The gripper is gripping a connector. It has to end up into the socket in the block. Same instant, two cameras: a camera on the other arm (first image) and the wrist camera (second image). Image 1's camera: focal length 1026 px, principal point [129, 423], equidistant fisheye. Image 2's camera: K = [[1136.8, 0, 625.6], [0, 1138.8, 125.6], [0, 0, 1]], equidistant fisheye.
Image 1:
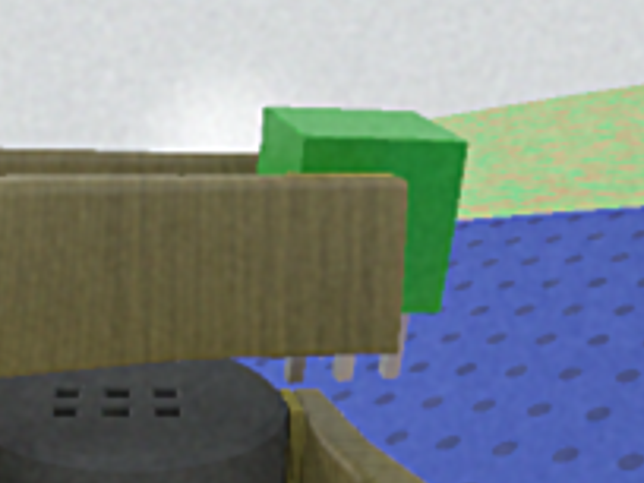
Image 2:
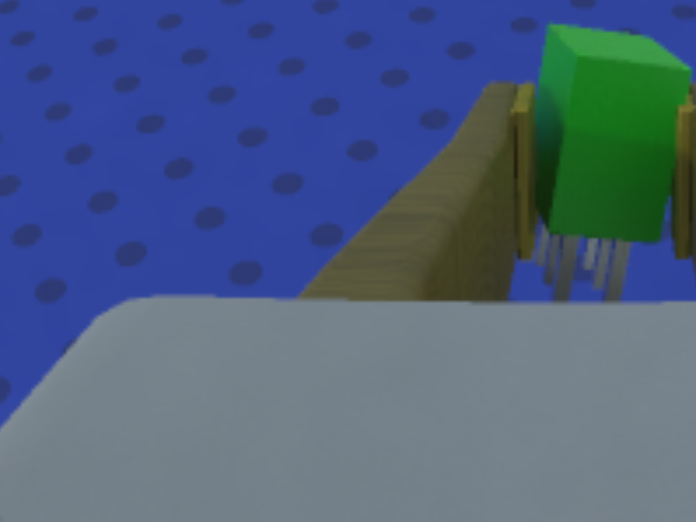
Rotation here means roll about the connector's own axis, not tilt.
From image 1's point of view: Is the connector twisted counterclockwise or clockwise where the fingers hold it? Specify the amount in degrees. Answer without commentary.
counterclockwise, 12°
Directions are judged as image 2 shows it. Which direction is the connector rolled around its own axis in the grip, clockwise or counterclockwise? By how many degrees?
counterclockwise, 12°
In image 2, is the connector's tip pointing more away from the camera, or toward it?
away
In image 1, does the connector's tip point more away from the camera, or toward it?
away
